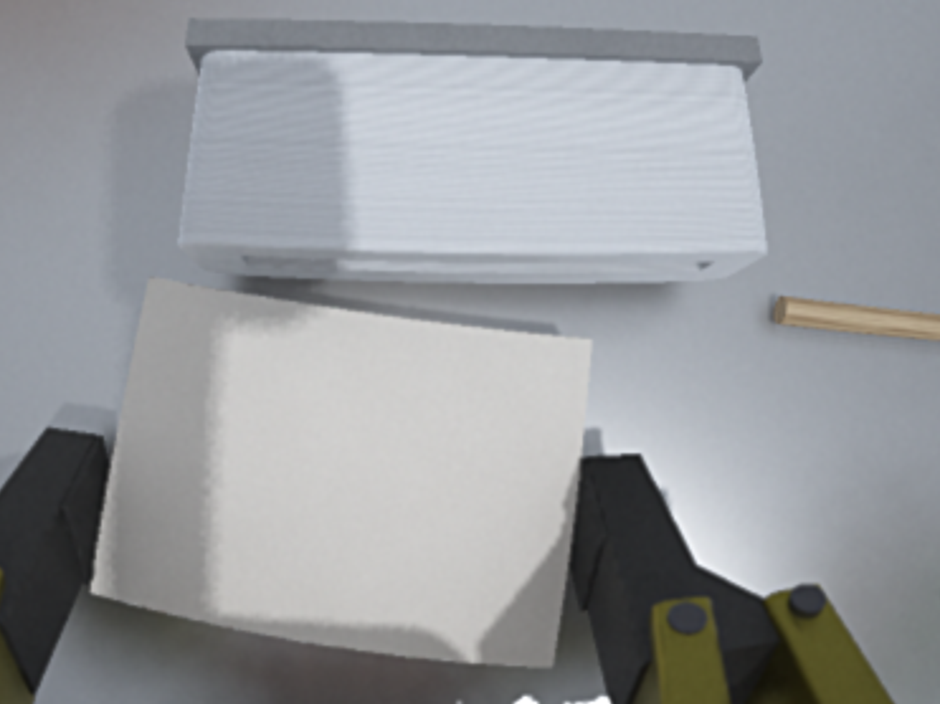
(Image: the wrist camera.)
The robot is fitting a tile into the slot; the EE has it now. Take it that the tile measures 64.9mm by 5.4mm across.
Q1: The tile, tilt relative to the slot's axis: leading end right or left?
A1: right

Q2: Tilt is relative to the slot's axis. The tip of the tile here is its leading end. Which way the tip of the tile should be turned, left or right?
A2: It should be turned to the left.

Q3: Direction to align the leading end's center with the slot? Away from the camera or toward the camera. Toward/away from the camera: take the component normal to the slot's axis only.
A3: toward

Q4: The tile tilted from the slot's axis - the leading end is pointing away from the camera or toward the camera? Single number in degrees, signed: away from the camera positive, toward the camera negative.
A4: 0

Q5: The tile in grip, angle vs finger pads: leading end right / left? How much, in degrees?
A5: right, 6°
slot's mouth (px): (483, 268)
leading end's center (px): (367, 315)
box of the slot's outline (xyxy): [239, 255, 715, 270]
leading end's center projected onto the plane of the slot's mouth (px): (368, 279)
